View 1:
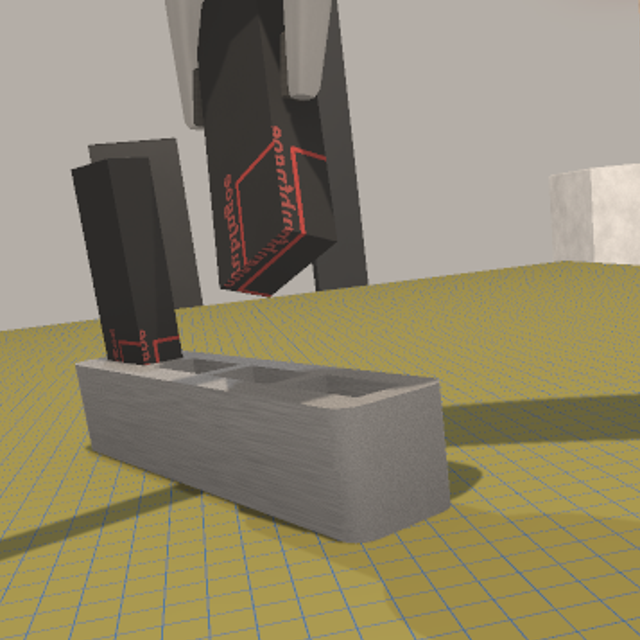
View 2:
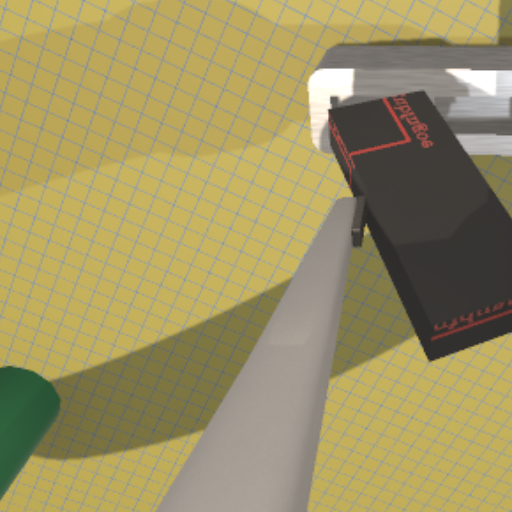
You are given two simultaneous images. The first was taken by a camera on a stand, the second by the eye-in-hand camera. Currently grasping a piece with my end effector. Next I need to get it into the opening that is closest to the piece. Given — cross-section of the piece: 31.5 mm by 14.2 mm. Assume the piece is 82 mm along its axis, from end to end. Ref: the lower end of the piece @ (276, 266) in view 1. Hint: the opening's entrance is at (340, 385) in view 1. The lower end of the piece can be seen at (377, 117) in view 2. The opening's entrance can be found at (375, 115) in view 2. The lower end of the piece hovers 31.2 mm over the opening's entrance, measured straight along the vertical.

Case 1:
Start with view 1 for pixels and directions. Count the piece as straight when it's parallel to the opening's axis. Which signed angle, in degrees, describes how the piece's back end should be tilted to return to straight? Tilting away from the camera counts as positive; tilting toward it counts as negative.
-30°

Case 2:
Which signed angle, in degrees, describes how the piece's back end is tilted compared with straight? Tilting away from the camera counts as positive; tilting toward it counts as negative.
+30°

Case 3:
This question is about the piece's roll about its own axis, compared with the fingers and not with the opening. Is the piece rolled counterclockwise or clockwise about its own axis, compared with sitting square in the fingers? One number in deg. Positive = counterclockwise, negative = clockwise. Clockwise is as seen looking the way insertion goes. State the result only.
-4

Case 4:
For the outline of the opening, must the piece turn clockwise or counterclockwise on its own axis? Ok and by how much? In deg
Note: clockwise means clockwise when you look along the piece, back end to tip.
0°

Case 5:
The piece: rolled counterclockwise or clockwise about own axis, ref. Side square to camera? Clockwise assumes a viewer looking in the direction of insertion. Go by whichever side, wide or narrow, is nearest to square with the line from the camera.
counterclockwise

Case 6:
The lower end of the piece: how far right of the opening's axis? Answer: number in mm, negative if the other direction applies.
-12

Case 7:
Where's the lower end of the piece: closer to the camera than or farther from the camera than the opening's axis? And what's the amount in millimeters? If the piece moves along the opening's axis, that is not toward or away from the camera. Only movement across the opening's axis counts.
closer, 3 mm

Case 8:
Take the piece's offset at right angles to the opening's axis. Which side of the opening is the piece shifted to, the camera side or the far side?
The camera side, 3 mm.
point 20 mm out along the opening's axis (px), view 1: (330, 306)
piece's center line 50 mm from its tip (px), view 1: (255, 88)
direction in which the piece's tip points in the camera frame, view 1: [0.14, 0.96, -0.26]
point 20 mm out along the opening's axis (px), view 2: (369, 136)
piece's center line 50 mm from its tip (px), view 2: (439, 227)
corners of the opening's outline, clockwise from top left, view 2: (330, 95), (418, 96), (419, 134), (332, 133)
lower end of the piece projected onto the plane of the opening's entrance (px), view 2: (385, 86)
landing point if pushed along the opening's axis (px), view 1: (294, 393)
